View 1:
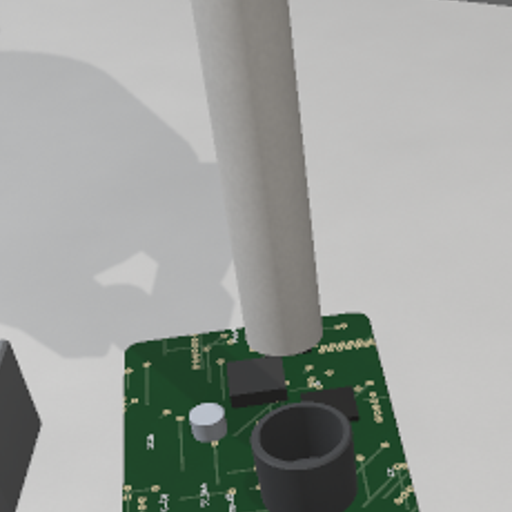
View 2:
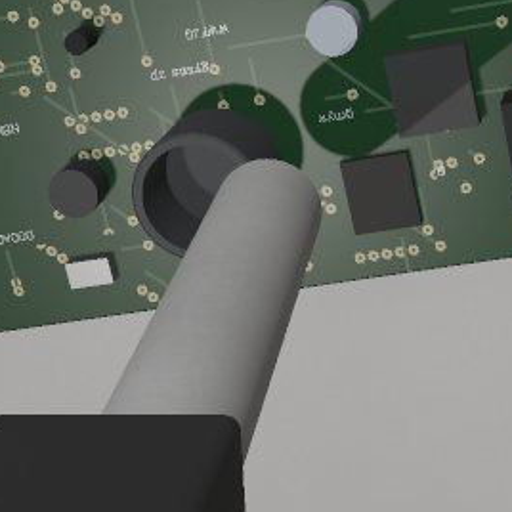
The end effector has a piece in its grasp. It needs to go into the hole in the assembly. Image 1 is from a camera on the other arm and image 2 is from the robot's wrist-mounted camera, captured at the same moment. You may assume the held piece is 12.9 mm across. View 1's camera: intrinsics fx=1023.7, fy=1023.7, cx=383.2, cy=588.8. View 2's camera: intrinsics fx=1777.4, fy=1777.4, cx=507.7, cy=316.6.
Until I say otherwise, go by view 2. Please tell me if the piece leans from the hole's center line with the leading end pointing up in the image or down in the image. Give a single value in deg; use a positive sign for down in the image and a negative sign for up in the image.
0

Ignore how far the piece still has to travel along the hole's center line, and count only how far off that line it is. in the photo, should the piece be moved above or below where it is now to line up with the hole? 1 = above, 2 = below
2

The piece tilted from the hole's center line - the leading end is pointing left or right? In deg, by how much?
left, 5°

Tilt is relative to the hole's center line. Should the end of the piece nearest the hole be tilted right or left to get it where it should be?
right

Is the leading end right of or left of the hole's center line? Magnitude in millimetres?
right, 11.9 mm

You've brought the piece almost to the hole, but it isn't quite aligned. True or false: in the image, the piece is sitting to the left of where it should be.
False
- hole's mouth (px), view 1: (301, 433)
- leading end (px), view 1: (284, 335)
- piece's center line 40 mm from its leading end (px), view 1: (251, 84)
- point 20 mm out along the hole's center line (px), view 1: (286, 334)
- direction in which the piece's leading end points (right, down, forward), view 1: [0.05, 0.71, 0.70]
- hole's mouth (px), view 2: (197, 199)
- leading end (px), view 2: (268, 210)
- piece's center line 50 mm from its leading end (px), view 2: (202, 368)
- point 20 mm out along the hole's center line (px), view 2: (155, 248)
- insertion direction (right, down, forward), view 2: [0.08, -0.35, 0.93]
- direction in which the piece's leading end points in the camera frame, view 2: [0.00, -0.36, 0.93]
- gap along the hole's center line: 11.4 mm
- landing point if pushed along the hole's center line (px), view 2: (287, 183)
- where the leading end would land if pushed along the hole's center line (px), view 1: (292, 389)

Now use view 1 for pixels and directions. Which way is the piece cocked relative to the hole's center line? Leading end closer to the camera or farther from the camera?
closer

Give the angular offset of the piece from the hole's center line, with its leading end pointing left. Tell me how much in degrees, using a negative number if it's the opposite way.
1
